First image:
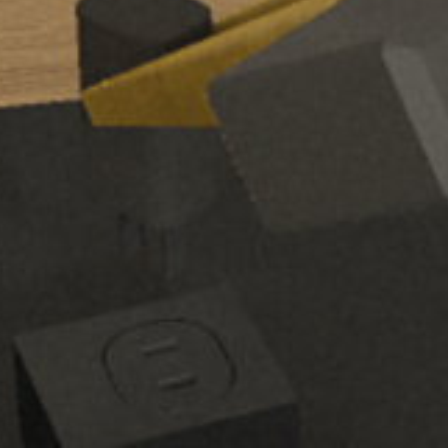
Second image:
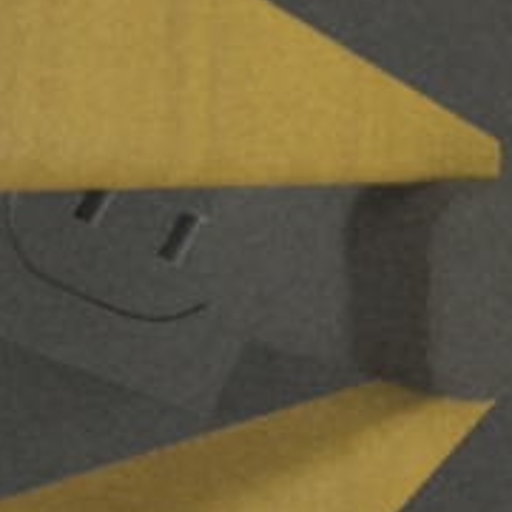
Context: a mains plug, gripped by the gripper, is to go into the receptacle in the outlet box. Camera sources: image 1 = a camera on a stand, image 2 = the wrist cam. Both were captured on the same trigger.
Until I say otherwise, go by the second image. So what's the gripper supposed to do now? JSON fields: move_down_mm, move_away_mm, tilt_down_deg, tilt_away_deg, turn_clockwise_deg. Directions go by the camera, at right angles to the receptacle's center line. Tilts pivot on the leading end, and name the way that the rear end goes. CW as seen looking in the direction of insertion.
{"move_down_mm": -1.8, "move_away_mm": -5.6, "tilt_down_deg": -1, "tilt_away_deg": 0, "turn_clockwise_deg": 28}
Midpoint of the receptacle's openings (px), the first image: [168, 365]
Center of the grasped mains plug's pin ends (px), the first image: [154, 261]
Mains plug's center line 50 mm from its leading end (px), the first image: [145, 60]
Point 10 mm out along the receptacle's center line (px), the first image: [166, 327]
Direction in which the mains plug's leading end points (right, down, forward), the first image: [0.01, 0.90, 0.43]
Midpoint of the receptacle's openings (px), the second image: [139, 216]
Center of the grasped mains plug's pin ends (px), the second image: [252, 243]
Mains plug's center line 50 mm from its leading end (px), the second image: [474, 277]
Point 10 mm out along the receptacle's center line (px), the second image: [169, 219]
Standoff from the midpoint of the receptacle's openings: 23.1 mm
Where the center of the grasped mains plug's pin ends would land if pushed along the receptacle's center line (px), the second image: [178, 233]
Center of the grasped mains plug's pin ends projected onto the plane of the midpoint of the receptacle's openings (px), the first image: [159, 350]
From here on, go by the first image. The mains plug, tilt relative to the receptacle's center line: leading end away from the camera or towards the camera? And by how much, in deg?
0°
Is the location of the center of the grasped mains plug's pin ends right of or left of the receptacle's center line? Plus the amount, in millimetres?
Left, 1.8 mm
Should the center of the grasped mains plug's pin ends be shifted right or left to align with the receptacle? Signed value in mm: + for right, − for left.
1.8
